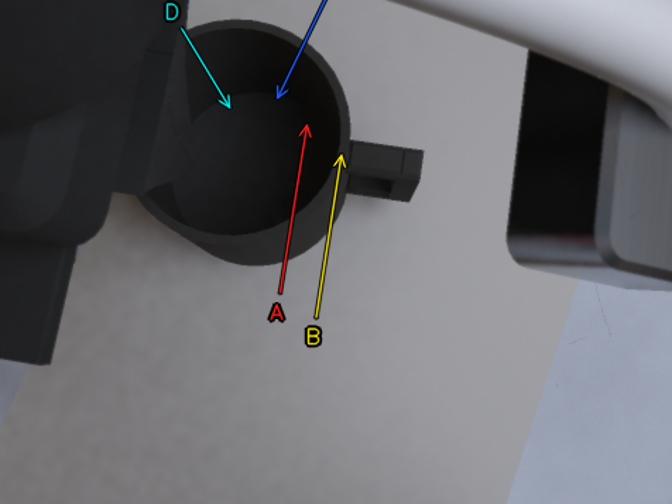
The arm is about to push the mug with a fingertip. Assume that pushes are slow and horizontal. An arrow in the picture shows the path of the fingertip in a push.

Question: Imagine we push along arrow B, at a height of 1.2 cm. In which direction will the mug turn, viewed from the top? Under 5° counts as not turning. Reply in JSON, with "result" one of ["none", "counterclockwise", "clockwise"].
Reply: {"result": "counterclockwise"}
